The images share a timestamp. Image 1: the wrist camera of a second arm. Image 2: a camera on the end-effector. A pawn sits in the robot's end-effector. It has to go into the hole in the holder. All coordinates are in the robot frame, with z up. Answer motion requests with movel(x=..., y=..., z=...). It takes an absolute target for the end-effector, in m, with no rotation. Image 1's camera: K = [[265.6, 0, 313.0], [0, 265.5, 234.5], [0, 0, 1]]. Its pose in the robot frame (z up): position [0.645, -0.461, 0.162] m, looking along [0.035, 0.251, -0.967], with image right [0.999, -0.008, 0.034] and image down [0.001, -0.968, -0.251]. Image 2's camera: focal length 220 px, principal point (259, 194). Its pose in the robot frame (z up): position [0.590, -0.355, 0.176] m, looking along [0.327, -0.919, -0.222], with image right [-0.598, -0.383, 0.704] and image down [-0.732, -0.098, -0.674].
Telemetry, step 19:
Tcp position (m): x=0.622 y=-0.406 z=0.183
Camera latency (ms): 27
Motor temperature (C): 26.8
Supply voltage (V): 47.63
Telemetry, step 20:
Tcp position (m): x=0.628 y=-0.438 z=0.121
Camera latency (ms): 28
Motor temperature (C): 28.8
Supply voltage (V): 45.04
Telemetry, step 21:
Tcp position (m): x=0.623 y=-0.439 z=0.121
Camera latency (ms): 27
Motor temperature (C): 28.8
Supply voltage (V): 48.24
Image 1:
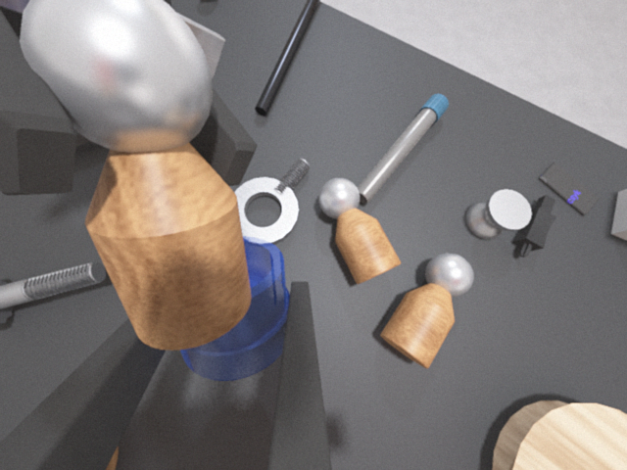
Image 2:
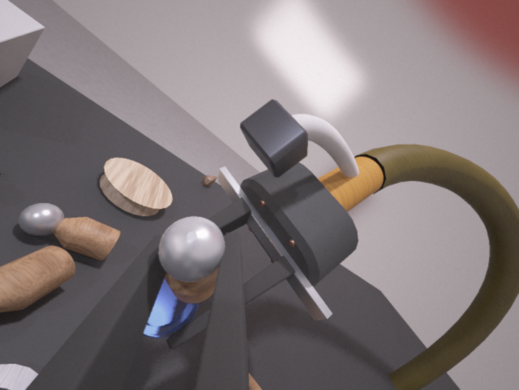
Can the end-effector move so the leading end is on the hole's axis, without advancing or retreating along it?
movel(x=0.625, y=-0.426, z=0.108)
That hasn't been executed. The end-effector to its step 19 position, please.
movel(x=0.622, y=-0.406, z=0.183)
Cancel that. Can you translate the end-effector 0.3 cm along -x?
movel(x=0.620, y=-0.439, z=0.121)
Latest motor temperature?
28.8 C
